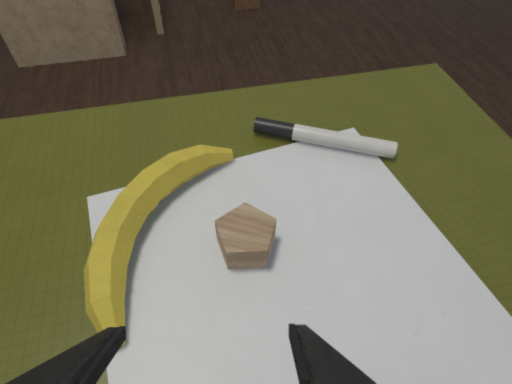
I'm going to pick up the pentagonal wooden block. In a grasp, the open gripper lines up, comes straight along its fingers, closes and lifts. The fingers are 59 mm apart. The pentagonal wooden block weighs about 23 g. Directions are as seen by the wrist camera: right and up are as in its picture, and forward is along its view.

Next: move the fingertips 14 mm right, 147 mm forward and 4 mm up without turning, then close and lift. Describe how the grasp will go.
It's held firmly, and lifts cleanly.

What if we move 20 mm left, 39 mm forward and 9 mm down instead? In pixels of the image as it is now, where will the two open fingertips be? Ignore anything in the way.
[111, 319] and [237, 317]

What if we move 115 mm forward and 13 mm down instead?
[186, 286] and [273, 285]

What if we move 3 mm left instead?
[118, 333] and [280, 330]

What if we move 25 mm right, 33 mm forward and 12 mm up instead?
[206, 279] and [336, 277]
